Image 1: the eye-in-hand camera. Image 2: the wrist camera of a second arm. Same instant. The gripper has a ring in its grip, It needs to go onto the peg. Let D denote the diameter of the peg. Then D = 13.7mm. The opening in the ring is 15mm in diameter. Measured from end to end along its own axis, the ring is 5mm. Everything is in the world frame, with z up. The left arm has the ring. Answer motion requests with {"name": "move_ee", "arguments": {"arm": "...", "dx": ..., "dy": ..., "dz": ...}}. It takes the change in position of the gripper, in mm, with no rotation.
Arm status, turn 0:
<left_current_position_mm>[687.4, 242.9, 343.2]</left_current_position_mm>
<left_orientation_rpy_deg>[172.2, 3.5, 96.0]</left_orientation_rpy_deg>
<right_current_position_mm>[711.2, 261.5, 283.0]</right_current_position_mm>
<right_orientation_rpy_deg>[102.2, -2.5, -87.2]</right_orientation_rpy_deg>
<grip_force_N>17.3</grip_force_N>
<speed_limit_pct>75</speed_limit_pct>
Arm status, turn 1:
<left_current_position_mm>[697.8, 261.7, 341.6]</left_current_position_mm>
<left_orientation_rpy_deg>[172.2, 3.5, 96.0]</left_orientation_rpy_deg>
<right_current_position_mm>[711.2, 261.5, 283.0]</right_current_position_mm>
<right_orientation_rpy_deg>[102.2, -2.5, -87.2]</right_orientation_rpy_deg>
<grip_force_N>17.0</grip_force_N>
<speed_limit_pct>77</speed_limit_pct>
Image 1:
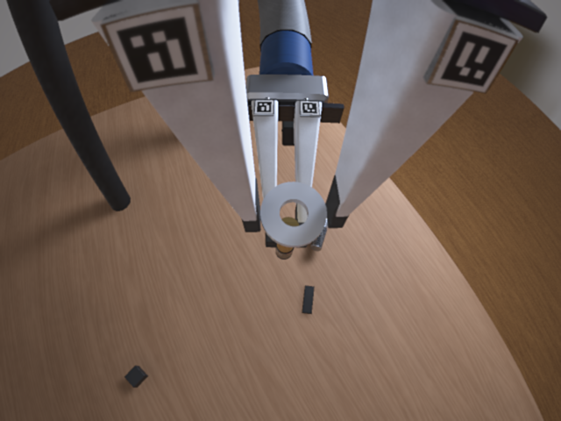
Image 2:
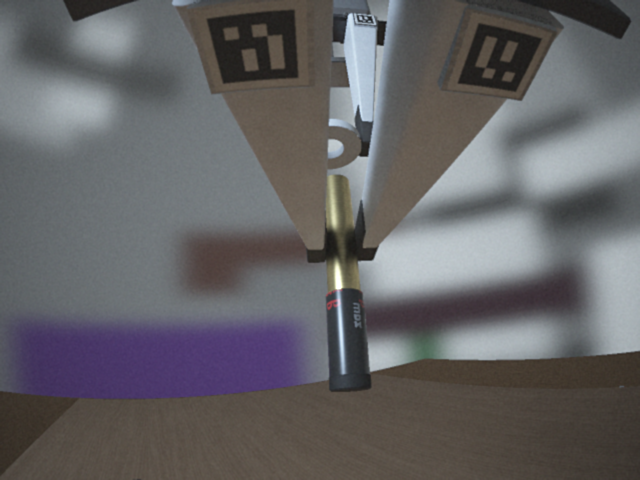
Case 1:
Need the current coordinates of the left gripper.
[697.8, 261.7, 341.6]
